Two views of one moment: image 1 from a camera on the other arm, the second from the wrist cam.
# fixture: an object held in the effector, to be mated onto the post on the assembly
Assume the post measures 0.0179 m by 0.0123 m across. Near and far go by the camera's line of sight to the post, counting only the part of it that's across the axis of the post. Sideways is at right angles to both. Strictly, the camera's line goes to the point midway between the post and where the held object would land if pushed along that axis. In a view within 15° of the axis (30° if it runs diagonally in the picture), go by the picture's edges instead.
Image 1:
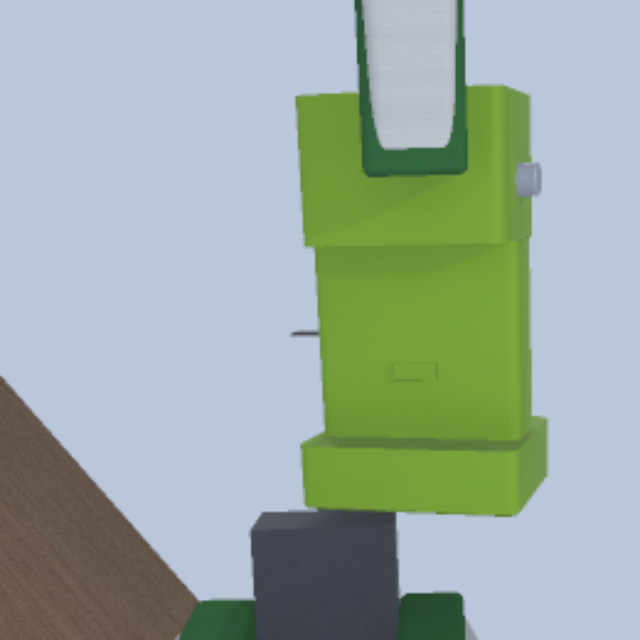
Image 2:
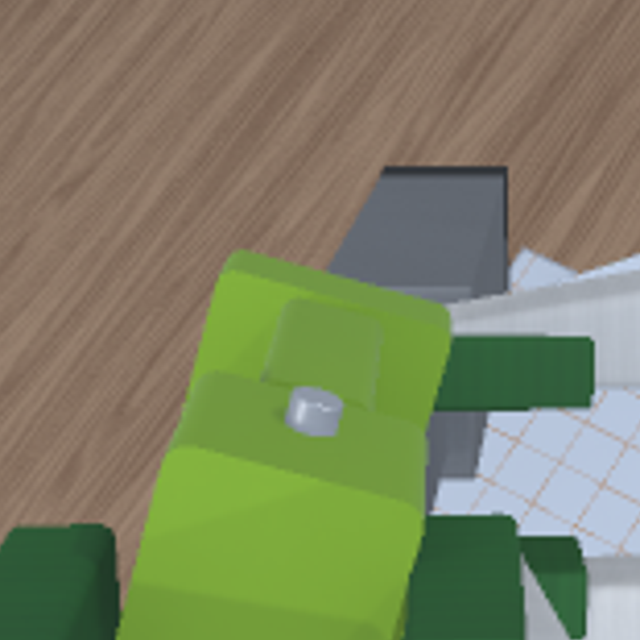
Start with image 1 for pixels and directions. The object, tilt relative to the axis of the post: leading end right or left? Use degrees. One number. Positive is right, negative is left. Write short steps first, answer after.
Leading end at x=430, y=490
30 mm back along its center line: x=422, y=259
If it were straight, that would be at x=421, y=259
The difference has a component of 0.4 px left
At about 7.88 px/mm, that's 0.4 / 7.88 = 0.1 mm
Its back end leans asin(0.1 / 30) = 0° that way
Final answer: 0

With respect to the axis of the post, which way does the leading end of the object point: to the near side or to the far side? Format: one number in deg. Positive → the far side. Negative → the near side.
5

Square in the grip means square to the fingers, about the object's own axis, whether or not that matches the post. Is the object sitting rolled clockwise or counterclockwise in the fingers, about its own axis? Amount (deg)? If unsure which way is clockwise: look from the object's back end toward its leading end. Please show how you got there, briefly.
Across its leading end, its midline runs from x=331, y=487 to x=534, y=494
Square in the fingers, that would run from x=324, y=495 to x=536, y=486
So it's rolled about 17° clockwise
Final answer: 17° clockwise

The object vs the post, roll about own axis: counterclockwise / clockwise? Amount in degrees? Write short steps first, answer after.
Across its leading end, its midline runs from x=331, y=487 to x=534, y=494
Matched to the post, that would run from x=324, y=495 to x=536, y=486
So it's rolled about 17° clockwise
Final answer: 17° clockwise

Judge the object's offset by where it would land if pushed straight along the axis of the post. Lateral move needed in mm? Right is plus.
-13.8 mm

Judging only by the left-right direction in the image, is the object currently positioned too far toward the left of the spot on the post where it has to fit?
No

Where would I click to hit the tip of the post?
x=326, y=518

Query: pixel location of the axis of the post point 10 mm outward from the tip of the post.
x=322, y=441

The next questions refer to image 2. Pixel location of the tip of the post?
x=342, y=532

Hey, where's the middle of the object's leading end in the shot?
x=306, y=410

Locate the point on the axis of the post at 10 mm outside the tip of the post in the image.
x=328, y=573

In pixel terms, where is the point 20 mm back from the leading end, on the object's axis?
x=289, y=484

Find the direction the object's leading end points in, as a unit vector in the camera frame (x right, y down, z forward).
[-0.04, -0.26, 0.96]

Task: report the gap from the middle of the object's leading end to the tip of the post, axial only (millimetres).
2.6

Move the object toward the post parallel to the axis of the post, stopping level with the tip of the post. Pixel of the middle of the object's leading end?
x=310, y=401

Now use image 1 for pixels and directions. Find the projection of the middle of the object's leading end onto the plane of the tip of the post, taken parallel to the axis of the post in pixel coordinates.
x=431, y=510

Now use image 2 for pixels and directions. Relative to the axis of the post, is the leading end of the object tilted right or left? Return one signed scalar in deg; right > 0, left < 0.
-4
